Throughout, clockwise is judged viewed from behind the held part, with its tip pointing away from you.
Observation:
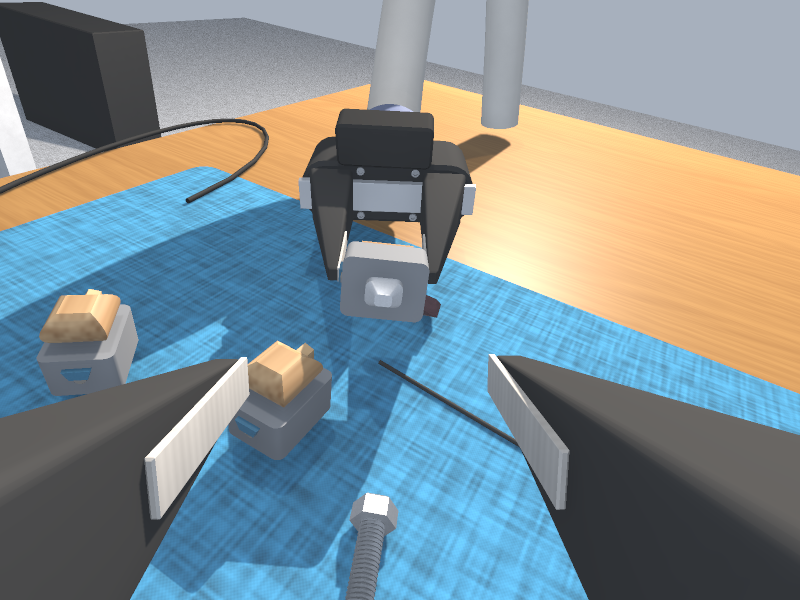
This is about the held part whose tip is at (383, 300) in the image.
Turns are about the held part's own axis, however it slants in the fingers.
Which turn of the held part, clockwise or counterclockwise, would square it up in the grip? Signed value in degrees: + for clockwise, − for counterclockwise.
4.1
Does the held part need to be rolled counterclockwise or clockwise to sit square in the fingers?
Clockwise
